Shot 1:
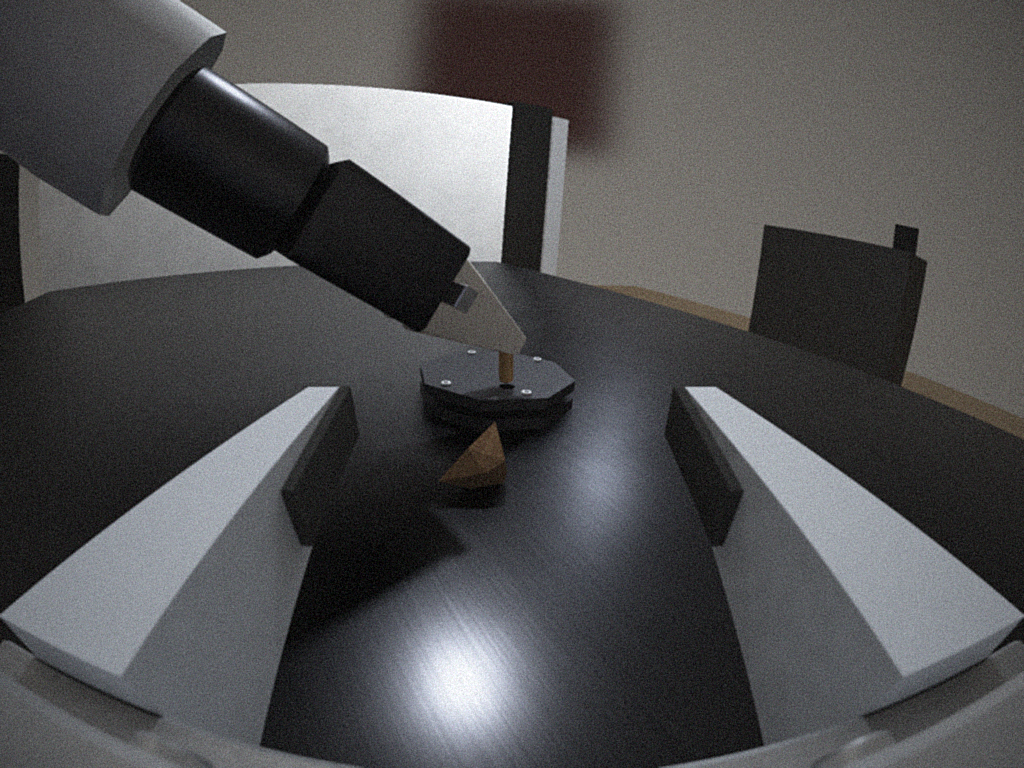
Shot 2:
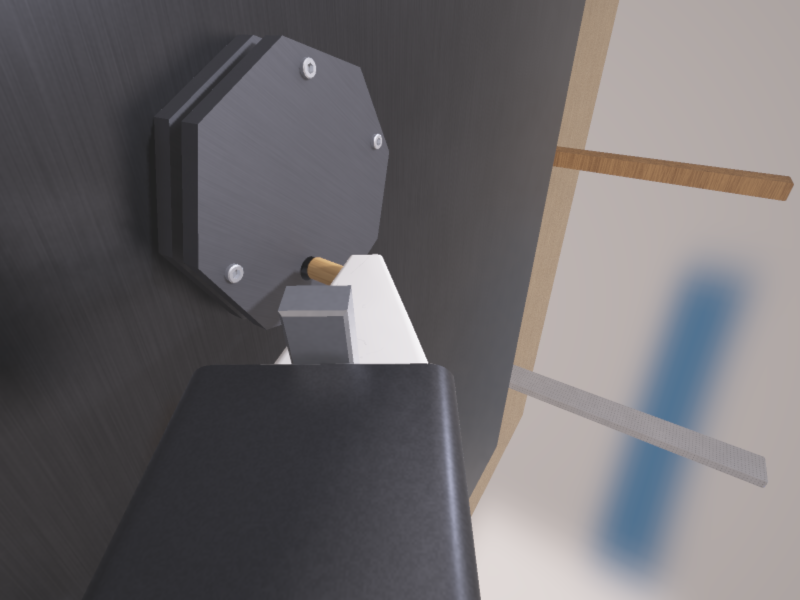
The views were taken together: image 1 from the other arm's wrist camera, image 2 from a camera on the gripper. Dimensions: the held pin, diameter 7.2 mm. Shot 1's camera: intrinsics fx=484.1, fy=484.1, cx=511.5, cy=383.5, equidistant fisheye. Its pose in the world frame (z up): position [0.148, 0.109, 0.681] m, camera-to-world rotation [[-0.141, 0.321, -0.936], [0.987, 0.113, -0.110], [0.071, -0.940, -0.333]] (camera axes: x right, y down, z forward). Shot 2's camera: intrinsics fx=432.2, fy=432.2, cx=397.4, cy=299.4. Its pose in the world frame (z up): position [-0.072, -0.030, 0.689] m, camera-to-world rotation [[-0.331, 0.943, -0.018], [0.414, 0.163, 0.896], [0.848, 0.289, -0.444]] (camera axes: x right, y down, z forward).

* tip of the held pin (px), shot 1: [506, 381]
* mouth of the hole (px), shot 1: [507, 386]
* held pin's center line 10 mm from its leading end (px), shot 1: [506, 362]
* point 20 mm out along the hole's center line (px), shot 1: [509, 347]
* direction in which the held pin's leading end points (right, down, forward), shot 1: [0.00, 0.93, 0.36]
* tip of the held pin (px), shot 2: [314, 267]
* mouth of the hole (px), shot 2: [309, 268]
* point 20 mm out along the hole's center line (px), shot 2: [359, 285]
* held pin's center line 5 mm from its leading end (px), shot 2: [325, 271]
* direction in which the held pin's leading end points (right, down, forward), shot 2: [-0.81, -0.31, 0.50]
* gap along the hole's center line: 2.3 mm
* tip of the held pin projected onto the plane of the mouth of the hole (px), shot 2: [308, 265]
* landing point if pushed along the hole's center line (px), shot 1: [505, 385]
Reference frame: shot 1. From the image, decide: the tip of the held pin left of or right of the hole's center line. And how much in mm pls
left, 0.7 mm
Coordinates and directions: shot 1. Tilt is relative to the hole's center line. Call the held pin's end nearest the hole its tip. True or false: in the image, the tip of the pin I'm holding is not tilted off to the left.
True
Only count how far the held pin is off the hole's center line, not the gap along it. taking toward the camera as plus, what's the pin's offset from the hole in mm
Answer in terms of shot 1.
-0.9 mm
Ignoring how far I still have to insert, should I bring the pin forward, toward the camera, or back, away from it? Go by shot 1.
I should bring it forward.
